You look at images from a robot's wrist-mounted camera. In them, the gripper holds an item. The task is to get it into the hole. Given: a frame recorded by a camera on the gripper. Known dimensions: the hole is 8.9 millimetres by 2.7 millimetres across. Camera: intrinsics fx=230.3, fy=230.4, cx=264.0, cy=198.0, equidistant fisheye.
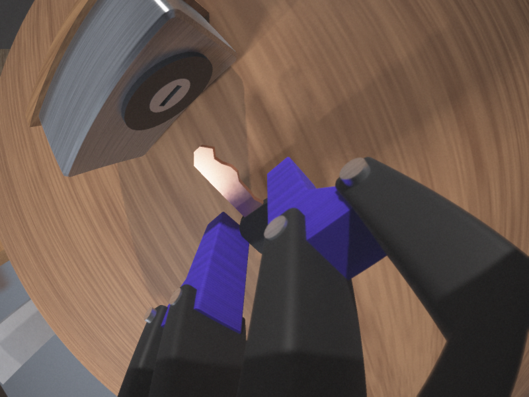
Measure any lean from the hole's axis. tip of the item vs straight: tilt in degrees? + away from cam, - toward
-12°
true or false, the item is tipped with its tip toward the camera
true
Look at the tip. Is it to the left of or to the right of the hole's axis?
left
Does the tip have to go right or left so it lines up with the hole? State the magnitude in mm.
right, 3 mm
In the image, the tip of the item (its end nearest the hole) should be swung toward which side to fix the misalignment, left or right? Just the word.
right
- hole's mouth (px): (170,95)
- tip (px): (197,148)
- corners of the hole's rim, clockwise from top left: (177,85), (182,86), (163,106), (158,106)
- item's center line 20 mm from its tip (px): (243,196)
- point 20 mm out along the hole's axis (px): (207,145)
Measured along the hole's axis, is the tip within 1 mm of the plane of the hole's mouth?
no
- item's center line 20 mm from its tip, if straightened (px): (239,202)
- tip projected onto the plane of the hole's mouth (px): (164,102)
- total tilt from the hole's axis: 14°
